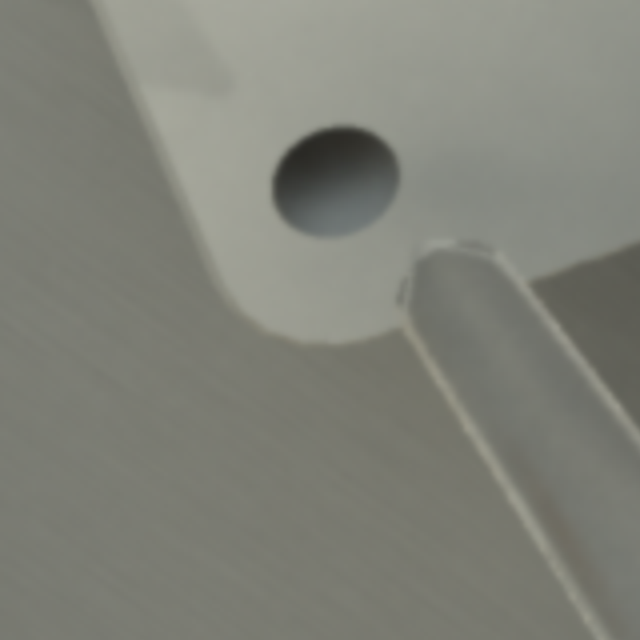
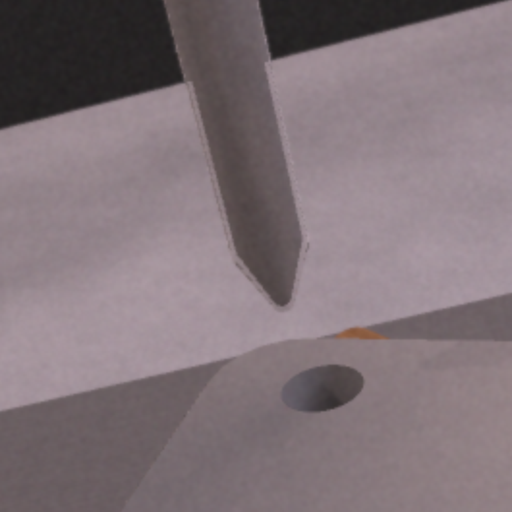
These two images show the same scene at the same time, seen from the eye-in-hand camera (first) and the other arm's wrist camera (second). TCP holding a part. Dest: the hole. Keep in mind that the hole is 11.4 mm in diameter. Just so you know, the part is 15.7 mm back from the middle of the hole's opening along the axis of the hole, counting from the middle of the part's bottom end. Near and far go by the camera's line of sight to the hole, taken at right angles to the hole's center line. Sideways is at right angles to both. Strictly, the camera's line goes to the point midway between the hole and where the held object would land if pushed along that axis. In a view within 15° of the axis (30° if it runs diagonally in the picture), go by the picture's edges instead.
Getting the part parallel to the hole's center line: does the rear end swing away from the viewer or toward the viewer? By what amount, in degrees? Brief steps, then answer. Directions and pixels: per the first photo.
If it were straight, the part would be seen about 31° from end-on
It's seen about 30° from end-on
Its rear end leans 31 - 30 = 1° toward the viewer, so its tip points away from the viewer
Answer: away, 1°
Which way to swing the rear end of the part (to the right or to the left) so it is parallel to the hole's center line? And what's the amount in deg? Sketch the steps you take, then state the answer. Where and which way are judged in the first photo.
Tip at x=425, y=252
30 mm back along its center line: x=544, y=423
If it were straight, that would be at x=504, y=450
The difference has a component of 46.6 px to the right
At about 14.62 px/mm, that's 46.6 / 14.62 = 3.2 mm
Its rear end leans asin(3.2 / 30) = 6° that way, so its tip points to the left
Answer: left, 6°
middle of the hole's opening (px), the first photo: x=335, y=183
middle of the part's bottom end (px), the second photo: x=283, y=306
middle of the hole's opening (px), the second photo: x=322, y=387
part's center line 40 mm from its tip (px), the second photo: x=212, y=5
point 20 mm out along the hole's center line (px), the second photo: x=295, y=257
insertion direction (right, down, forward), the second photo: [0.11, 0.86, 0.50]
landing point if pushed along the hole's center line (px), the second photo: x=306, y=409
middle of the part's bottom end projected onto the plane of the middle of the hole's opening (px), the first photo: x=392, y=167
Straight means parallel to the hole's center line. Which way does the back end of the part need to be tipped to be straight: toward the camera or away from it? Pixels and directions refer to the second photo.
The back end needs to be tipped away from the camera.
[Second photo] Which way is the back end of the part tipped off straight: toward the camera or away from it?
The back end is tipped toward the camera.
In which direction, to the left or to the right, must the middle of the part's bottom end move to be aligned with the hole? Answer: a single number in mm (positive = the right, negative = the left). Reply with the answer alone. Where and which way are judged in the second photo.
2.7
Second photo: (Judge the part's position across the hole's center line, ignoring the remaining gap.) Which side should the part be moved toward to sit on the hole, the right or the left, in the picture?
right
